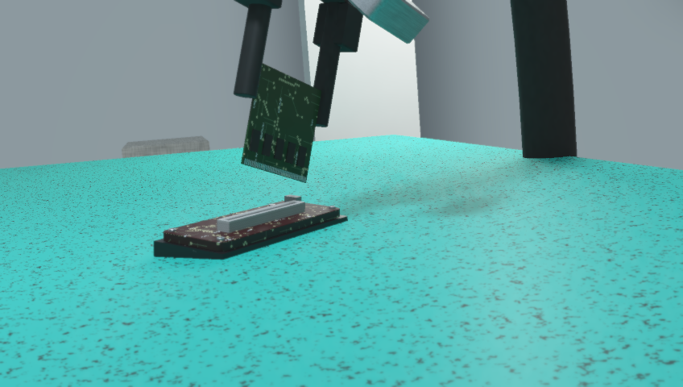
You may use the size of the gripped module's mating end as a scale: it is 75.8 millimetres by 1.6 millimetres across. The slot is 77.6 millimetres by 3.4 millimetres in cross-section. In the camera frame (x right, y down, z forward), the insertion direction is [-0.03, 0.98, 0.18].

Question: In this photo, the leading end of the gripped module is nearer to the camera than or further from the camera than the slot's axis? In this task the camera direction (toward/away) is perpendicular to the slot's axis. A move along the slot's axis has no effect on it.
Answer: further

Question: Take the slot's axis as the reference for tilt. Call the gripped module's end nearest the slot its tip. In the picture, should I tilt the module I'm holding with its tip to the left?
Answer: No

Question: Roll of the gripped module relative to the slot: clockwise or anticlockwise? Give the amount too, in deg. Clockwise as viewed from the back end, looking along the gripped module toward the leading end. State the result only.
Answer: 1 degree clockwise

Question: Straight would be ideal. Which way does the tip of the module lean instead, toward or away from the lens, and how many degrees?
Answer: Toward the lens, 14°
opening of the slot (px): [263, 210]
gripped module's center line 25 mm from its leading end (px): [281, 138]
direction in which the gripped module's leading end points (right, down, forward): [-0.16, 0.98, -0.08]
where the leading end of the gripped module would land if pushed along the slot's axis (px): [274, 200]
